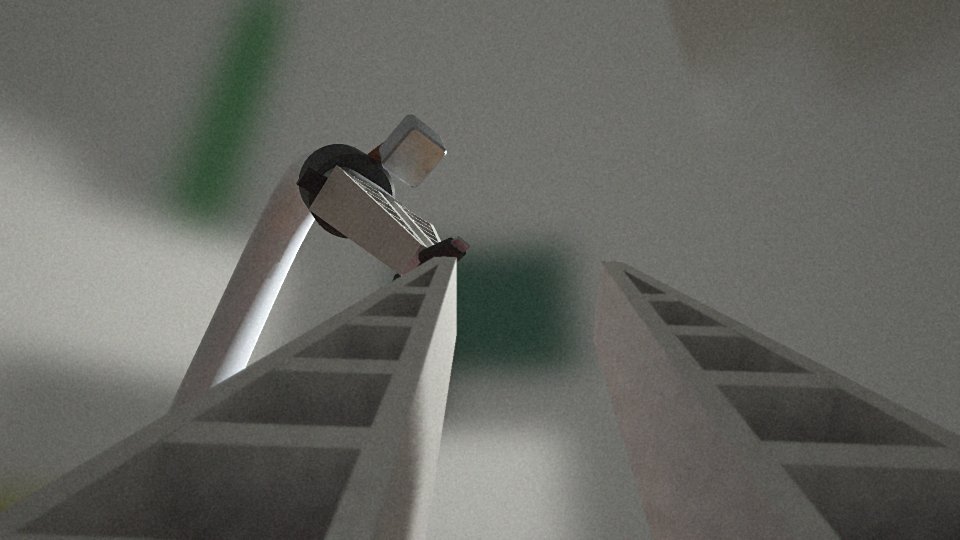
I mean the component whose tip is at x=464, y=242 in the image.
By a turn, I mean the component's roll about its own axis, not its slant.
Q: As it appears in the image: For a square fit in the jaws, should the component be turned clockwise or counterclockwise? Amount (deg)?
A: Counterclockwise, 9°
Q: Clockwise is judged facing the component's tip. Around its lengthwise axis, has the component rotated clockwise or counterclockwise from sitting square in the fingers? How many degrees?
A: Clockwise, 9°
